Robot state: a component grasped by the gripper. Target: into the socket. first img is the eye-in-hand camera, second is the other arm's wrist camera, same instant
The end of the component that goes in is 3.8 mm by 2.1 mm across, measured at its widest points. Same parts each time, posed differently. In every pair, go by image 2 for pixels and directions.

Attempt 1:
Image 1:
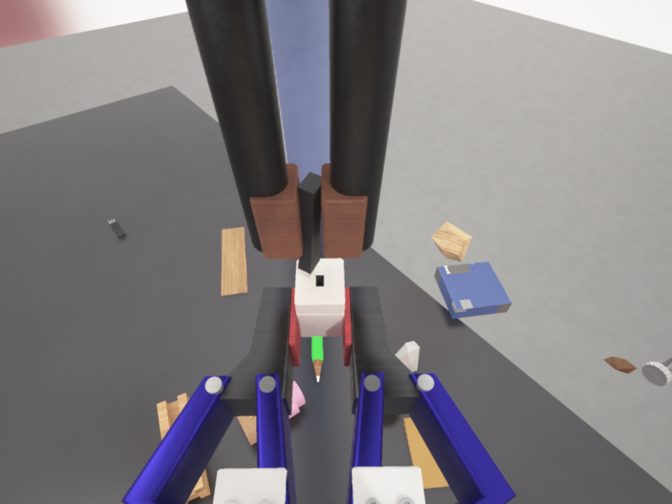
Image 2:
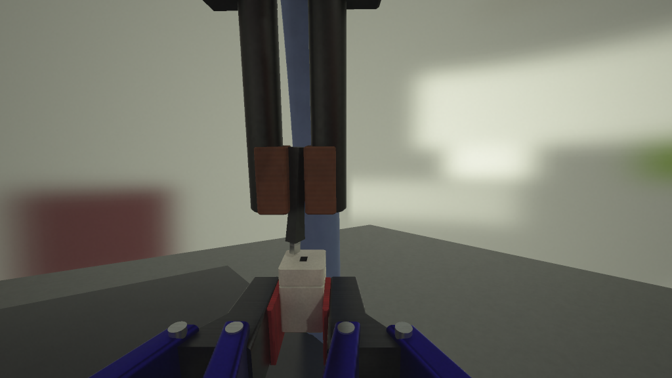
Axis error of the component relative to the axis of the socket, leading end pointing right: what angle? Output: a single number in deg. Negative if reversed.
-4
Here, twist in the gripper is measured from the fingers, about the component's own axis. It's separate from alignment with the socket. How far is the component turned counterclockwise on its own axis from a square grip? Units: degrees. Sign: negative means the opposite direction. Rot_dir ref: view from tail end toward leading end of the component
-27
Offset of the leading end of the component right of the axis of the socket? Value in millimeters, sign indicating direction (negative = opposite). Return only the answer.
-3
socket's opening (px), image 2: [303, 258]

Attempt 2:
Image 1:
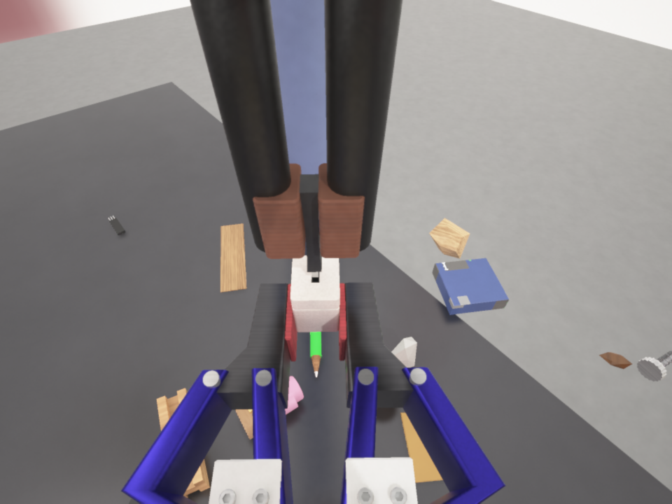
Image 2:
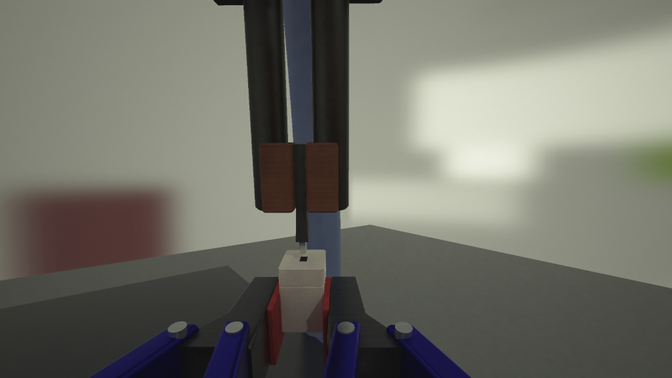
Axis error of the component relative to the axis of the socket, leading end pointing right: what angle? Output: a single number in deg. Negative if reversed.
0
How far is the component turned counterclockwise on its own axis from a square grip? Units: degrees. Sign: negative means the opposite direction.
0
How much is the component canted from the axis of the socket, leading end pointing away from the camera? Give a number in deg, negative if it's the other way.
0
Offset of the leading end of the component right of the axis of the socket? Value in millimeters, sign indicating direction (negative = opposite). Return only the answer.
0
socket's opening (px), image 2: [303, 258]

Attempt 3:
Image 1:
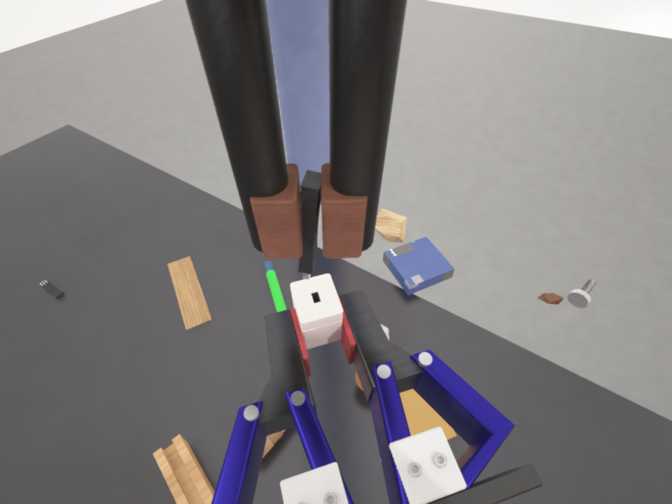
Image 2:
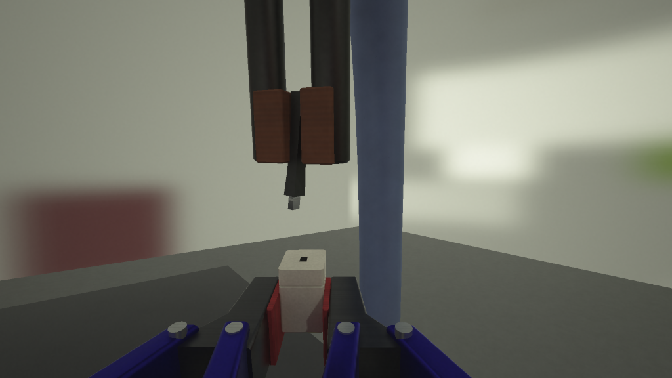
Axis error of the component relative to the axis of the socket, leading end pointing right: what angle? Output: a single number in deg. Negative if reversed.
-6
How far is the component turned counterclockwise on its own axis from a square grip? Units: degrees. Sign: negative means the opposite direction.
-13
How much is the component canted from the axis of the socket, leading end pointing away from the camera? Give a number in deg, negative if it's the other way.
-1
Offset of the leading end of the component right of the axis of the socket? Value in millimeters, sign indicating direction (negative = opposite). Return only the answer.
-3
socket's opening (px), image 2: [303, 258]

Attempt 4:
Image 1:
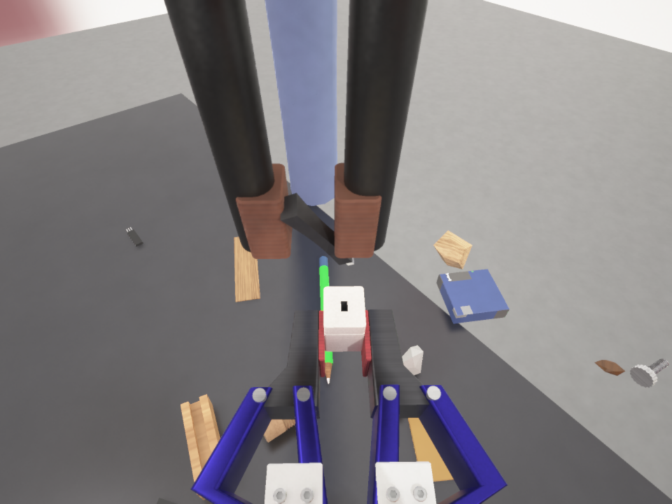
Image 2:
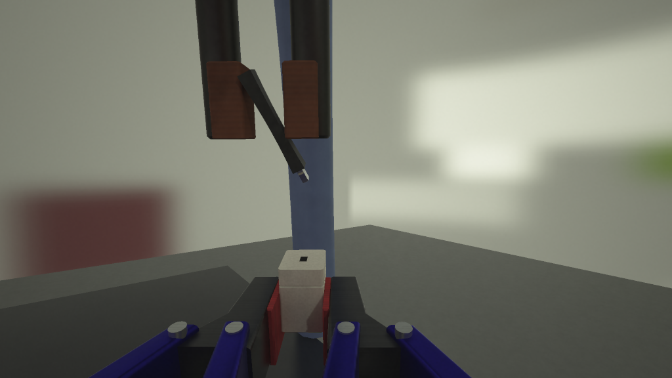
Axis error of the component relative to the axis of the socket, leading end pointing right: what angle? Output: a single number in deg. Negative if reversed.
+26
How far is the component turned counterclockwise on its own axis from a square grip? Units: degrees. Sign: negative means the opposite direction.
+3
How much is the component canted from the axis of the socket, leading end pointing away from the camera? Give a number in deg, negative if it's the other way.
+10
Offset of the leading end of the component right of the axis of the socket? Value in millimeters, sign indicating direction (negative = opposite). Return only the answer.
+2
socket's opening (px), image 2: [303, 258]

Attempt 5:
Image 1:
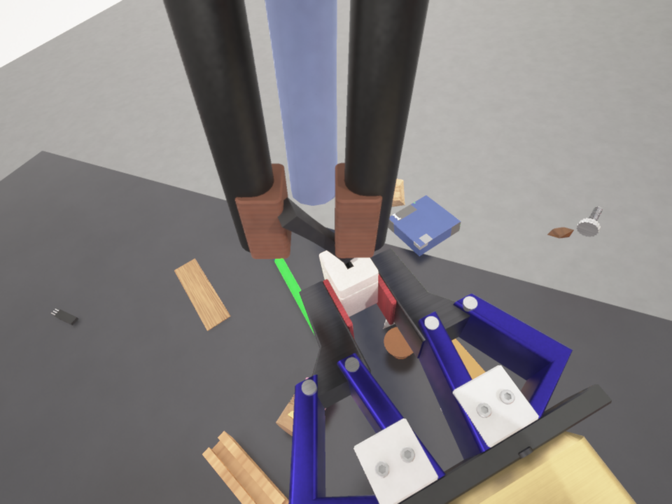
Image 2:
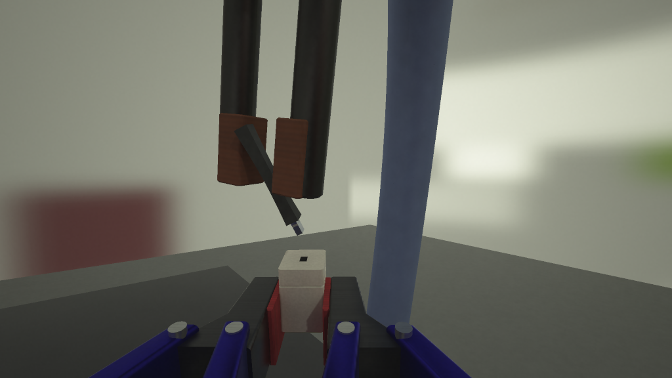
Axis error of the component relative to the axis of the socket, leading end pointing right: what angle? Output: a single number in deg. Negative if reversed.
+26
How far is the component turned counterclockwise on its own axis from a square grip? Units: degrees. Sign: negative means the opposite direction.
+26
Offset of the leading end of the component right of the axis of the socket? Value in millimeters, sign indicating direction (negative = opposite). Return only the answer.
-1
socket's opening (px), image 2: [303, 258]
